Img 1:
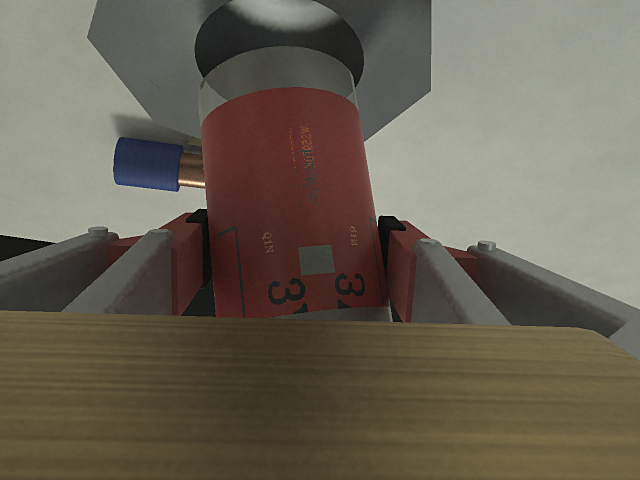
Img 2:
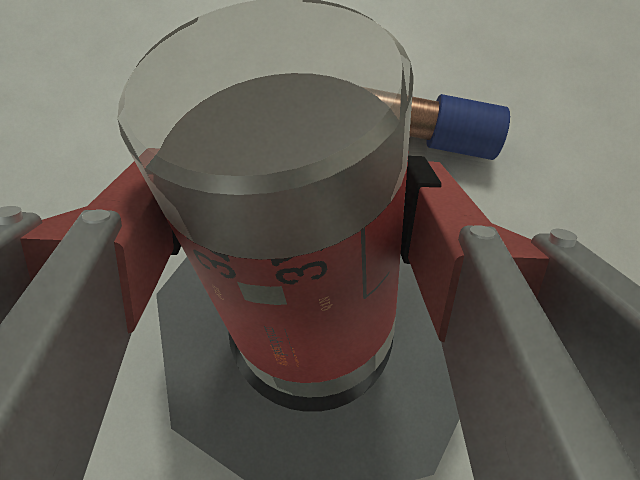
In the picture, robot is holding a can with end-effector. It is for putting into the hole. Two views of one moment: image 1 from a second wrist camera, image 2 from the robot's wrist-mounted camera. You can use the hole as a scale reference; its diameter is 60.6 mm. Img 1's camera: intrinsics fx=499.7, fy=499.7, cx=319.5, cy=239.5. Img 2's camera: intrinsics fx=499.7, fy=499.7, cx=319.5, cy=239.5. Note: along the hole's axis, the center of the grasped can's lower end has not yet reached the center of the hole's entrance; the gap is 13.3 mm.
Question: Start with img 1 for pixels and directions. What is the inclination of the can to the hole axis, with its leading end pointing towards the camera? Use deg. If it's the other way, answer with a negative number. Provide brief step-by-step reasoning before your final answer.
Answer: If it were straight, the can would be seen about 50° from end-on
It's seen about 60° from end-on
Its tail end leans 60 - 50 = 10° away from the camera, so its leading end points towards the camera
Answer: +10
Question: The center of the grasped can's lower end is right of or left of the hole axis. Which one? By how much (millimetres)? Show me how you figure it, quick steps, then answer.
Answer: Leading end at (276, 90), hole at (280, 64)
Gap along the axis ≈ 13.3 mm
Pushed straight in, it lands at (278, 60)
Its miss has a component of 2.0 px left
Scale that way ≈ 2.8 px/mm
Offset = 2.0 / 2.8 = 0.7 mm
Answer: left, 0.7 mm
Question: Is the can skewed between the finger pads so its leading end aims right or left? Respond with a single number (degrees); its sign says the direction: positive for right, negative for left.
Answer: -9
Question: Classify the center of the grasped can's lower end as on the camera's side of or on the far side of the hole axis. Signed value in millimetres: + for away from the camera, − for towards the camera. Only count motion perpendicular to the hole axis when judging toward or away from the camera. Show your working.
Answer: Img 1: leading end at (276, 90), hole at (280, 64)
Img 2: leading end at (315, 320), hole at (311, 325)
Let g be the gap along the axis, d the offset away from img 1's camera, and s the offset to the right in img 1
s ≈ -0.7 mm
In img 1 it looks 8.3 mm out along the axis: 0.73 g + 0.68 d = 8.3
In img 2 it looks 1.6 mm out along the axis: 0.27 g + 0.96 d - 0.1 s = 1.6
Solving: g = 13.4 mm, d = -2.2 mm
Answer: -2.2
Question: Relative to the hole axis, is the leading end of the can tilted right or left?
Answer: left
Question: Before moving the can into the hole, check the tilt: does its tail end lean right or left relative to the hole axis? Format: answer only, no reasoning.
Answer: right
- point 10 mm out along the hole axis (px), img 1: (278, 86)
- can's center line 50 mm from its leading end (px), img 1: (293, 228)
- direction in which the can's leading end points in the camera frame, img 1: [-0.13, -0.97, 0.22]
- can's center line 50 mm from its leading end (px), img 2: (296, 234)
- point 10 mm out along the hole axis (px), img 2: (313, 317)
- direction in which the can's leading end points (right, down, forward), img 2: [0.09, 0.58, 0.81]
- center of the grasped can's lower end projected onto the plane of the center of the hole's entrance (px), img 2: (313, 330)
